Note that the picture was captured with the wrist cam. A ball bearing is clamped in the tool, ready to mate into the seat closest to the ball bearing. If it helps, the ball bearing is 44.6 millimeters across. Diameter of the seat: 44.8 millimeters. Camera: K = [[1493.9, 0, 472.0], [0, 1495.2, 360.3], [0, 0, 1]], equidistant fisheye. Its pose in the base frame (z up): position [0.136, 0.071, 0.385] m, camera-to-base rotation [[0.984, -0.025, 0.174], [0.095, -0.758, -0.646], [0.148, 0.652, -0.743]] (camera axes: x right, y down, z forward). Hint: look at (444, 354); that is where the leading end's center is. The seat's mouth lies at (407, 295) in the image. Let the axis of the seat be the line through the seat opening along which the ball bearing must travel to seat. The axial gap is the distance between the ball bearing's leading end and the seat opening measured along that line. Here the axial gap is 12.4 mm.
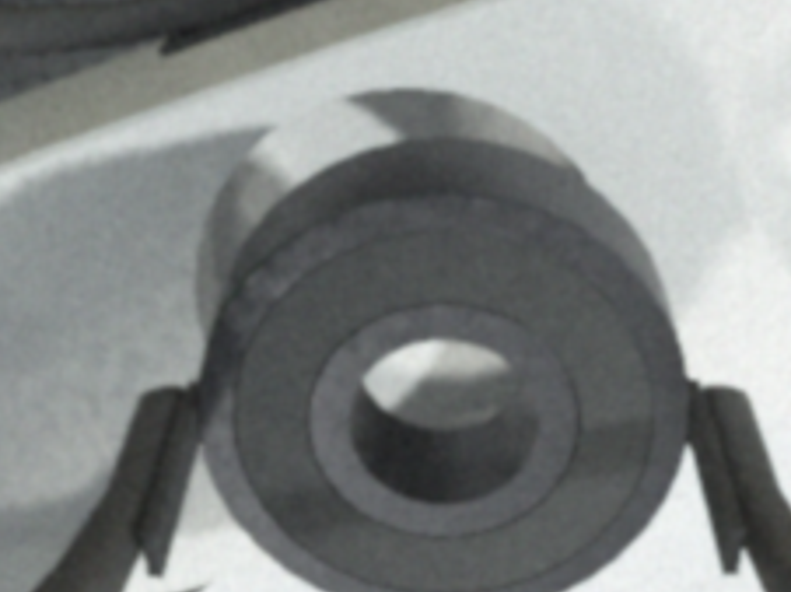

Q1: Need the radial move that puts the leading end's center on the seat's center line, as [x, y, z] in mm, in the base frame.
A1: [-3.7, 0.6, -0.7]

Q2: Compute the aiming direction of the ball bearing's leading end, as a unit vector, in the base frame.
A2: [0.15, -0.21, -0.96]

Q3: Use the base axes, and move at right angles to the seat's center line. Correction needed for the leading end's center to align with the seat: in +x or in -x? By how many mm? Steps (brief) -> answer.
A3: Move right ≈ -3.8 mm, along [0.99, 0.07, 0.13]
Move away from the camera ≈ -0.8 mm, along [0.04, -0.96, 0.26]
x: -3.8 × 0.99 + -0.8 × 0.04 = -3.8 mm
=> -x, 3.8 mm

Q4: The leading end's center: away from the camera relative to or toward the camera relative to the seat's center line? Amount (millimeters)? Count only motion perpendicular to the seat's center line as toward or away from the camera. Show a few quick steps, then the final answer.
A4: Leading end at (444, 354), seat at (407, 295)
Gap along the axis ≈ 12.4 mm
Pushed straight in, it lands at (443, 302)
Its miss has a component of 7.5 px away from the camera
Scale that way ≈ 8.79 px/mm
Offset = 7.5 / 8.79 = 0.9 mm
=> away, 0.9 mm

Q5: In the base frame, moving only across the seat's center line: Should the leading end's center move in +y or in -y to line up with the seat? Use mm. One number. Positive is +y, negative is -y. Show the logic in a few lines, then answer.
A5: Move right ≈ -3.8 mm, along [0.99, 0.07, 0.13]
Move away from the camera ≈ -0.8 mm, along [0.04, -0.96, 0.26]
y: -3.8 × 0.07 + -0.8 × -0.96 = 0.5 mm
=> 0.5

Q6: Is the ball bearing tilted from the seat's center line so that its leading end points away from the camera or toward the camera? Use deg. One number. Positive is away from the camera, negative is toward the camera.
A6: -2

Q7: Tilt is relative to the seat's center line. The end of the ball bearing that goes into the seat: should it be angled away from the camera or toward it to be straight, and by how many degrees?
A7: Away from the camera, 2°

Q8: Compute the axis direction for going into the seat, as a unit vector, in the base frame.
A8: [0.14, -0.25, -0.96]

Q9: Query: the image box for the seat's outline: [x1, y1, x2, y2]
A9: [194, 88, 619, 479]

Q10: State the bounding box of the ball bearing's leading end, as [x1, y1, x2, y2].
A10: [216, 137, 670, 541]

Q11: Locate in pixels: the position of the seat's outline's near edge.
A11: (407, 87)

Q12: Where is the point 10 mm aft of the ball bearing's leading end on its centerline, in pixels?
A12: (443, 405)

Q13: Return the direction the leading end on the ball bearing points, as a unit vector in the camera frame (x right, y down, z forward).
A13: [-0.01, -0.47, 0.88]

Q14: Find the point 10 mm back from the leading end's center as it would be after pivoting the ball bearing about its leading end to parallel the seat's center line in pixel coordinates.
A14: (445, 401)

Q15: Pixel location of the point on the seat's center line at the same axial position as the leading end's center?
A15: (405, 345)
